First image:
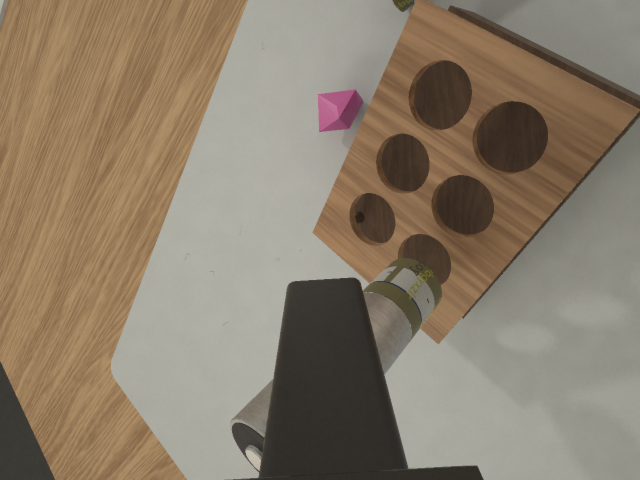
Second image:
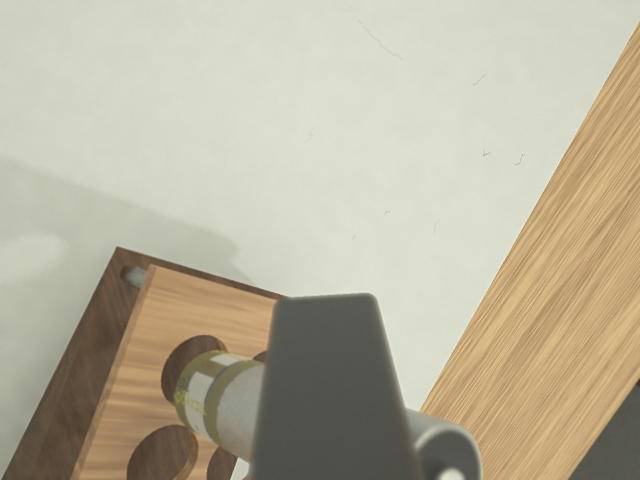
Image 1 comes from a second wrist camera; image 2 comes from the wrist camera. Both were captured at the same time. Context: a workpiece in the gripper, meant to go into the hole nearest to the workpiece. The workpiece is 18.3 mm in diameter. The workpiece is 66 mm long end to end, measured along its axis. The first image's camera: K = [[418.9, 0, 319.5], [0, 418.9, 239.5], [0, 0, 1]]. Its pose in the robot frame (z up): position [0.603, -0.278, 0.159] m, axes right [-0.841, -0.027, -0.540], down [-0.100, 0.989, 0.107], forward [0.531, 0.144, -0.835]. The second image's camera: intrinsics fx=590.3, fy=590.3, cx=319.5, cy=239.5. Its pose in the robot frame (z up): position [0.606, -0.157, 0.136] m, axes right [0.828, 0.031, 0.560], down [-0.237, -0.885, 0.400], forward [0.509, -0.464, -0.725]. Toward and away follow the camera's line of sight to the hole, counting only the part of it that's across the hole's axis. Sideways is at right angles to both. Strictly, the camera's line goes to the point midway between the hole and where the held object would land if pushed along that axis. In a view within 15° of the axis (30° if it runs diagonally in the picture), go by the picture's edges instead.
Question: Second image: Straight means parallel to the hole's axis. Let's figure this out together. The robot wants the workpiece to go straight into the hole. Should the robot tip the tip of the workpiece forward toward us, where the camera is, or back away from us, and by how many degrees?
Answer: Forward toward us, 8.8 degrees.

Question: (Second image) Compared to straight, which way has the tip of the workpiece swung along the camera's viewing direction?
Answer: Away from the camera

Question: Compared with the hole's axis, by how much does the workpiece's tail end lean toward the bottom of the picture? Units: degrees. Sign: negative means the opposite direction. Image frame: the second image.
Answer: -6.6

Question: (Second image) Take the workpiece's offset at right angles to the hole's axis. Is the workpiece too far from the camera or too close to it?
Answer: Too close to the camera, by 3.7 mm.

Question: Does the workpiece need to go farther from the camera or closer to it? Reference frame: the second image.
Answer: Farther from the camera, by 3.7 mm.
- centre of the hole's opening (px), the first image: (423, 261)
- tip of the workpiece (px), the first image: (413, 284)
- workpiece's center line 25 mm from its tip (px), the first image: (368, 334)
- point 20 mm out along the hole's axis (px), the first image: (392, 283)
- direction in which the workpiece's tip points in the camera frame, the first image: [0.61, -0.45, 0.65]
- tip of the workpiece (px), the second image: (212, 391)
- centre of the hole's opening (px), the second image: (196, 371)
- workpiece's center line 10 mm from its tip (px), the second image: (235, 401)
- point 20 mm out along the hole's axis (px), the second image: (242, 404)
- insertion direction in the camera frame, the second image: [-0.65, -0.20, 0.73]
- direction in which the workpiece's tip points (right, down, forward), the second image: [-0.63, -0.01, 0.78]
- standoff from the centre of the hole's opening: 13.4 mm
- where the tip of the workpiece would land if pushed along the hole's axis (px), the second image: (183, 369)
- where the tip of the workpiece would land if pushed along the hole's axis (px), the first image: (432, 269)
